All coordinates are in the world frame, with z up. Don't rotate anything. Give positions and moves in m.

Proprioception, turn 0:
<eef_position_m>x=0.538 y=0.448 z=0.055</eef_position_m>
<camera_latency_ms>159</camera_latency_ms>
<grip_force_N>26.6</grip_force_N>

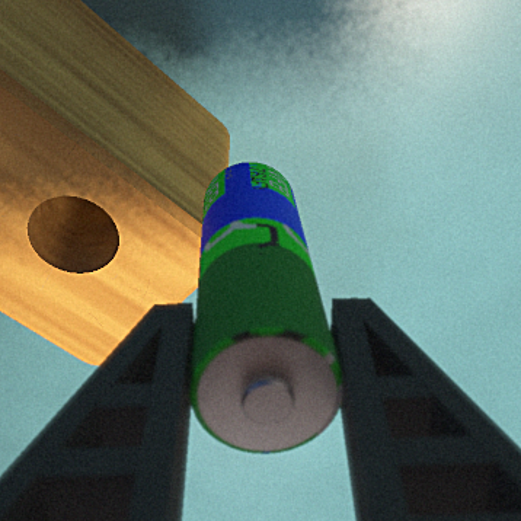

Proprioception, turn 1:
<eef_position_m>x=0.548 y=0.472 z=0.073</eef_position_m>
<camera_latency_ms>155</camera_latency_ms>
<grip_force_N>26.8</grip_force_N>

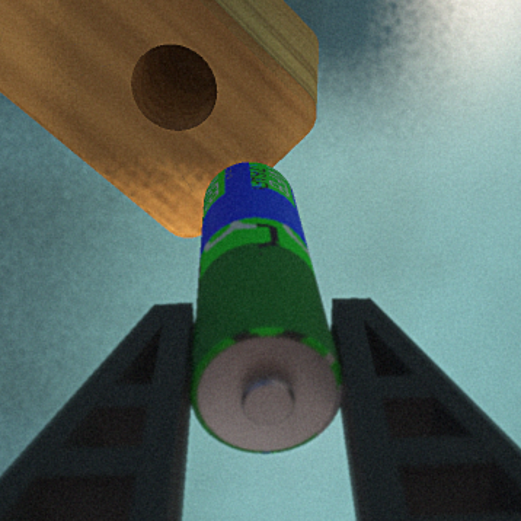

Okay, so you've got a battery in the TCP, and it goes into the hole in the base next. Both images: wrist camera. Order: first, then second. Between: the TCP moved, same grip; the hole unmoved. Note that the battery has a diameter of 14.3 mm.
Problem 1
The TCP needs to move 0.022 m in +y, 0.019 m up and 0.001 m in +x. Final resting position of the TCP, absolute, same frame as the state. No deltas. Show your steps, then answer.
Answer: Now at x=0.548 y=0.472 z=0.073
Move by x=0.001 y=0.022 z=0.019
x: 0.548 + 0.001 = 0.549
y: 0.472 + 0.022 = 0.494
z: 0.073 + 0.019 = 0.092
Answer: x=0.549 y=0.494 z=0.092
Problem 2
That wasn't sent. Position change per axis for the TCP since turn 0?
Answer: x=0.010 y=0.024 z=0.018
